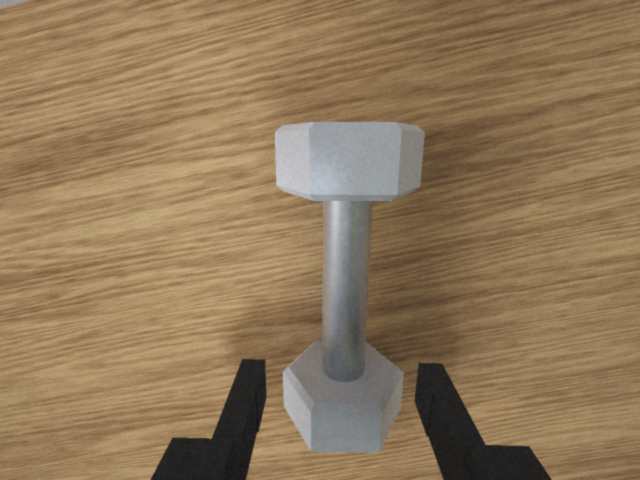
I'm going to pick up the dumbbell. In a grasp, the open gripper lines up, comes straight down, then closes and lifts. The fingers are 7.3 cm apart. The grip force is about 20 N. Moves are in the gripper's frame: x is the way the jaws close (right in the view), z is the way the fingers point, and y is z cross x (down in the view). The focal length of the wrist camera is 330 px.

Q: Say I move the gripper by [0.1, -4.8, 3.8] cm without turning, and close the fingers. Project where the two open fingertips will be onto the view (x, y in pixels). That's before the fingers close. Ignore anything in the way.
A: [277, 259] and [408, 261]

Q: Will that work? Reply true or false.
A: true
